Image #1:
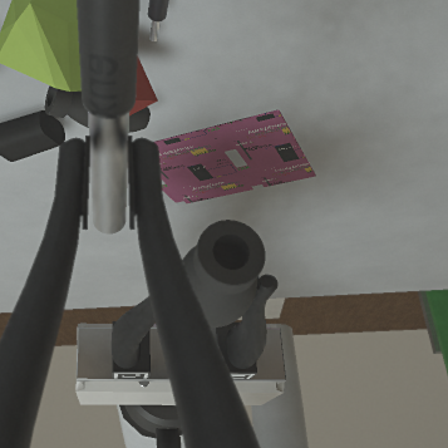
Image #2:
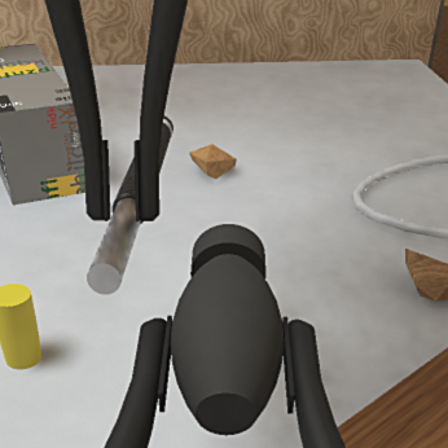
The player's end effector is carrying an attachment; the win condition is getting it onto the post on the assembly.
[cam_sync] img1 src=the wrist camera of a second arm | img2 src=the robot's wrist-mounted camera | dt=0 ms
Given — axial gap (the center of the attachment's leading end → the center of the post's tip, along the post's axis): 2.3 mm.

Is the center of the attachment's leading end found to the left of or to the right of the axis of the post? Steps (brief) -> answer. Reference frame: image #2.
Leading end at [228, 254], post at [103, 279]
Gap along the axis ≈ 2.3 mm
Pushed straight on, it lands at [228, 250]
Its miss has a component of 116.5 px to the right
Scale that way ≈ 3.85 px/mm
Offset = 116.5 / 3.85 = 30.3 mm
Final answer: Right

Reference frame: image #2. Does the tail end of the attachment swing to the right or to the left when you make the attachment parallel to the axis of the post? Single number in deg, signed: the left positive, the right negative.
2

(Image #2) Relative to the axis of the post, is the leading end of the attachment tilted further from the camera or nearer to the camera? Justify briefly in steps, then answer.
Leading end at [228, 254]
50 mm back along its center line: [226, 396]
If it were straight, that would be at [226, 362]
The difference has a component of 35.3 px further from the camera
At about 4.28 px/mm, that's 35.3 / 4.28 = 8.2 mm
Its tail end leans asin(8.2 / 50) = 9° that way, so its leading end points nearer to the camera
Final answer: Nearer

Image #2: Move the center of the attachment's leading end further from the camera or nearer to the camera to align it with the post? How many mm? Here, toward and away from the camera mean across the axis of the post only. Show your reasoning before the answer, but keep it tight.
Image #2: leading end at [228, 254], post at [103, 279]
Image #1: leading end at [231, 251], post at [109, 219]
Let g be the gap along the axis, d the offset away from image #2's camera, and s the offset to the right in image #2
s ≈ 30.3 mm
In image #2 it looks -17.0 mm out along the axis: 0.47 g + 0.87 d - 0.15 s = -17.0
In image #1 it looks 8.9 mm out along the axis: 0.51 g - 0.84 d - 0.18 s = 8.9
Solving: g = 2.4 mm, d = -15.6 mm
Final answer: 15.6 mm further

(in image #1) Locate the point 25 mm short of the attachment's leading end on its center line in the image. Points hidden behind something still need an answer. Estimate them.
[218, 277]

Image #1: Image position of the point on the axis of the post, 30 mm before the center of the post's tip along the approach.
[109, 268]

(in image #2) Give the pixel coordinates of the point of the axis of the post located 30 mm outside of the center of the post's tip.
[81, 338]

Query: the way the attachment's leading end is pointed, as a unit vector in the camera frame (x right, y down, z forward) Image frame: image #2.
[0.01, -0.64, 0.77]

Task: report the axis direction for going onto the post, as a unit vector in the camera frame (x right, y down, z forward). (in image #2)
[0.01, -0.50, 0.86]

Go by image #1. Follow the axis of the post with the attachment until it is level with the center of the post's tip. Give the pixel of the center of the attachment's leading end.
[232, 247]
